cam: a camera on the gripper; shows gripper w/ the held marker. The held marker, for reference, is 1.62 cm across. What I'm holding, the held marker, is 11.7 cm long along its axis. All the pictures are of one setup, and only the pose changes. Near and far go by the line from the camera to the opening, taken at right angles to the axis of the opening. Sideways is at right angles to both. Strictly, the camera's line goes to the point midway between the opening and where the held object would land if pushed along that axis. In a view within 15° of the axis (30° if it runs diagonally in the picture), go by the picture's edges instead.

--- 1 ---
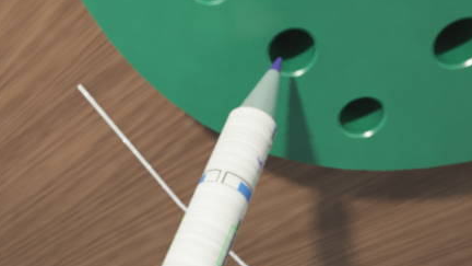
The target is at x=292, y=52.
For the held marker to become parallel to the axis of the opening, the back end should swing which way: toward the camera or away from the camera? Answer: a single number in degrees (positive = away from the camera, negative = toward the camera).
-15

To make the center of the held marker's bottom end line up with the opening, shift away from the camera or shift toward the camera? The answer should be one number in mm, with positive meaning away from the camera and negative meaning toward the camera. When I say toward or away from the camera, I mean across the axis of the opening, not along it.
2.9

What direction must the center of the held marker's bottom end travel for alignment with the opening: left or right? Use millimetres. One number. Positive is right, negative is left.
4.5

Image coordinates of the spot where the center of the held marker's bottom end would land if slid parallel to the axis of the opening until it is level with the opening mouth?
x=278, y=47

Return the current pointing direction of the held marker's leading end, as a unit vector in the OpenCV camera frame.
[0.39, -0.83, 0.40]

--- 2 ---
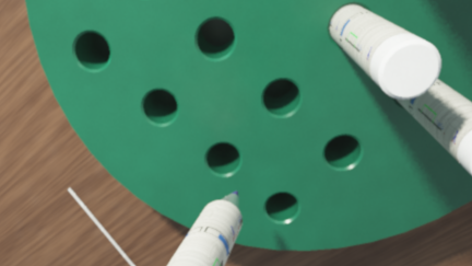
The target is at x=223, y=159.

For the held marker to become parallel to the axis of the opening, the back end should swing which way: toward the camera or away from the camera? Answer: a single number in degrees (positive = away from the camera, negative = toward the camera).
5

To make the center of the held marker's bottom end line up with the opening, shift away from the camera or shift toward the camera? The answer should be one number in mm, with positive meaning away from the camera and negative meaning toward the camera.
-3.5

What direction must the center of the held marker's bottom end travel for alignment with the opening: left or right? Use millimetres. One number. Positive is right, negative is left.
-6.8

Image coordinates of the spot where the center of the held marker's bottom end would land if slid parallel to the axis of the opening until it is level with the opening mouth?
x=236, y=166

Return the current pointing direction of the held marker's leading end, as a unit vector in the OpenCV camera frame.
[0.31, -0.40, 0.86]

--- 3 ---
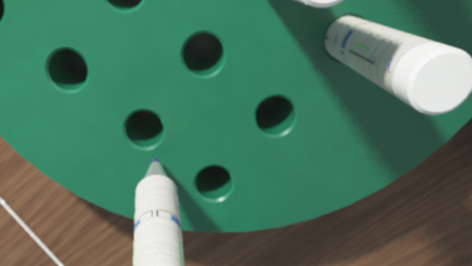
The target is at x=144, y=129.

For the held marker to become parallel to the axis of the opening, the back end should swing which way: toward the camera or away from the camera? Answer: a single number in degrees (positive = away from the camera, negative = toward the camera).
-5

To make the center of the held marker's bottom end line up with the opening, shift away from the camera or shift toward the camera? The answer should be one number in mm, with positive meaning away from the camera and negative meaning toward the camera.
-10.2

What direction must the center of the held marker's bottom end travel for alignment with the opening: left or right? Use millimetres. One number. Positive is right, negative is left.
-7.8

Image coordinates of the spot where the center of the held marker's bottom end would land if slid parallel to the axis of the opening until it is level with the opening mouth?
x=156, y=155

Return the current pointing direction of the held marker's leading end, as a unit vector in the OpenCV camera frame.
[-0.04, -0.55, 0.83]

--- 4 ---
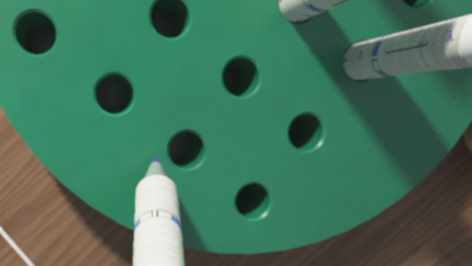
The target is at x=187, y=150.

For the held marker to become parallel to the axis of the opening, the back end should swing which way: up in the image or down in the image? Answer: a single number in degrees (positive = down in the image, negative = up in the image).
-21

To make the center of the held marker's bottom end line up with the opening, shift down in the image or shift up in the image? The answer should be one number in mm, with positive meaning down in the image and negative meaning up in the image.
-3.2

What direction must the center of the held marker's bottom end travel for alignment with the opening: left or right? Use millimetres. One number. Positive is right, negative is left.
14.9

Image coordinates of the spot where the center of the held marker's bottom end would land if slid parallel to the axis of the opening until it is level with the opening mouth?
x=154, y=157

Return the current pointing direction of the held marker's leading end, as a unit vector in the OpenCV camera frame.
[-0.04, -0.55, 0.83]

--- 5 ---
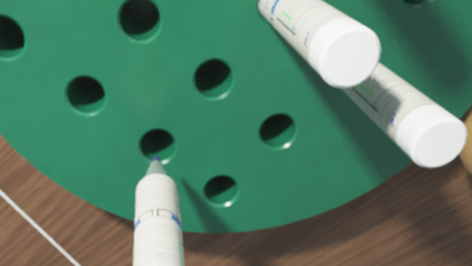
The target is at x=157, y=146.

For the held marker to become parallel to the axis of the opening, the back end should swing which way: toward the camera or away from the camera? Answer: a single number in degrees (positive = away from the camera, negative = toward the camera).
0

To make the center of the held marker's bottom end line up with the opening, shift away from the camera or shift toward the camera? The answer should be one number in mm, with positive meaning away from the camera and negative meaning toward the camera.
3.0

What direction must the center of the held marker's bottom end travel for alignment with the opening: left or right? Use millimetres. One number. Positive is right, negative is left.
1.1

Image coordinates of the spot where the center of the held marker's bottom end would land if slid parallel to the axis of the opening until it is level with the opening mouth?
x=155, y=141

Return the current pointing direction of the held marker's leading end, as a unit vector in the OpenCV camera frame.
[-0.03, -0.56, 0.83]

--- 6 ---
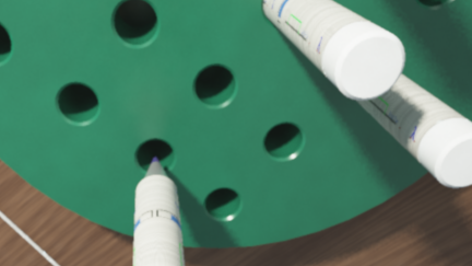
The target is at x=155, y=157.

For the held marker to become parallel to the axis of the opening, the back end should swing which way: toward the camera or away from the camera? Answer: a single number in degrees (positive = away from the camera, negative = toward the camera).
0

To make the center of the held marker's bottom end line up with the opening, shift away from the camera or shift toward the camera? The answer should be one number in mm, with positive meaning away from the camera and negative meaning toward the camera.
0.0

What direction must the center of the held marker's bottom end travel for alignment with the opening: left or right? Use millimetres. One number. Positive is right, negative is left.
0.0

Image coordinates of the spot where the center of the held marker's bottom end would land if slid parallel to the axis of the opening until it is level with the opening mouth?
x=155, y=157

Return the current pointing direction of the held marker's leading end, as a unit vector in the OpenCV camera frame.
[-0.04, -0.55, 0.83]

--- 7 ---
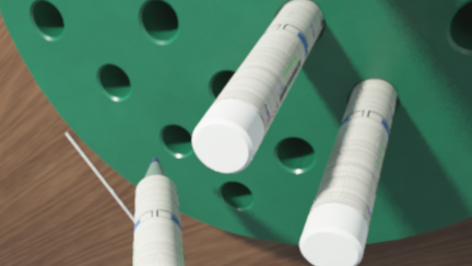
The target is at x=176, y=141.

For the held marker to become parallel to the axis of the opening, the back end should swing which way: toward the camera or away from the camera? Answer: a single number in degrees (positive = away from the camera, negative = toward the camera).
23

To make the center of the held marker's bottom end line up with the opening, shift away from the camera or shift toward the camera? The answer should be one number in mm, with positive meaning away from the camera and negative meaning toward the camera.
5.9

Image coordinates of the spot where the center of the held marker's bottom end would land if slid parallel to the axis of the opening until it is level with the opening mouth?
x=177, y=130

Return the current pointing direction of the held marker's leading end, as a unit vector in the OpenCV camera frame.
[-0.04, -0.55, 0.83]

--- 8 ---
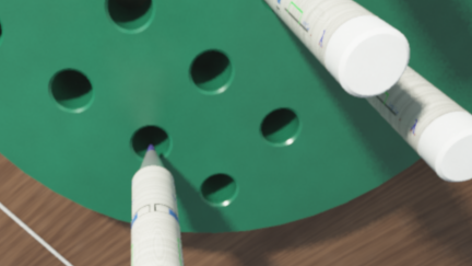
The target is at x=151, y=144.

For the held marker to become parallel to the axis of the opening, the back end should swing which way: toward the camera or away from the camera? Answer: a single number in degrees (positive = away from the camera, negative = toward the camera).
0

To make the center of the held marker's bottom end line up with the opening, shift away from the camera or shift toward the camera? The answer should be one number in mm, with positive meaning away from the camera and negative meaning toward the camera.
0.1

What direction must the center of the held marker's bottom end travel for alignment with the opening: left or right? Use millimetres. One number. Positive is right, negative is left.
0.0

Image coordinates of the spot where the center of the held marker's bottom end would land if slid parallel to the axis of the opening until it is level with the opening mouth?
x=151, y=144

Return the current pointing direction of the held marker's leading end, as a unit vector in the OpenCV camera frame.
[-0.05, -0.60, 0.80]
